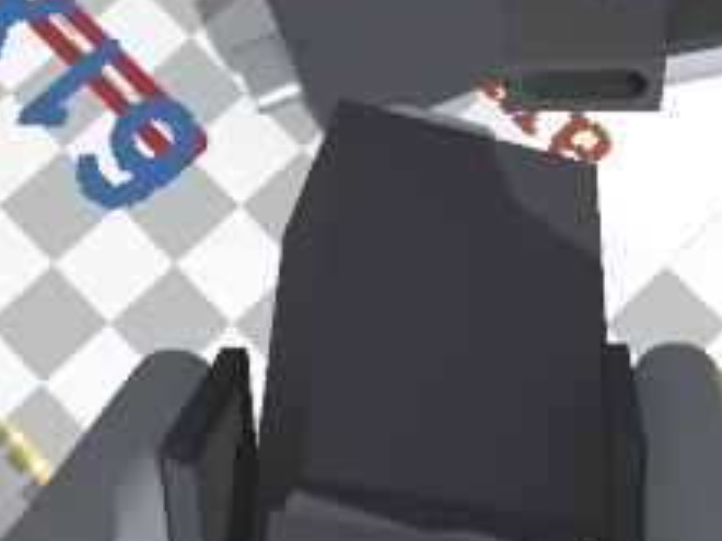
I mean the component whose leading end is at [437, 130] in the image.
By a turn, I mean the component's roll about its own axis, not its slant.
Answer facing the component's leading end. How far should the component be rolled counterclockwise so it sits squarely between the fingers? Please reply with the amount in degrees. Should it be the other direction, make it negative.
-22

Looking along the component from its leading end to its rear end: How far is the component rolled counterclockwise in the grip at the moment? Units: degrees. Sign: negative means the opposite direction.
+22

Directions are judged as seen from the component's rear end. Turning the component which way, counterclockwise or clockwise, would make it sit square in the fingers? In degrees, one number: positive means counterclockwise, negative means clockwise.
+22
